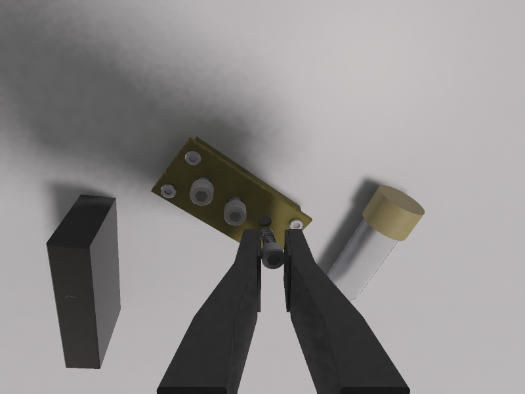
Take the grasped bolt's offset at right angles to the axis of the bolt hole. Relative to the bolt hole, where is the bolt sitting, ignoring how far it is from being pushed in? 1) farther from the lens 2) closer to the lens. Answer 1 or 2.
1

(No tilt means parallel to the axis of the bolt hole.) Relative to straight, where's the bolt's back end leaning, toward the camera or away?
It's leaning toward the camera.

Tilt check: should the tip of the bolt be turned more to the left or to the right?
right
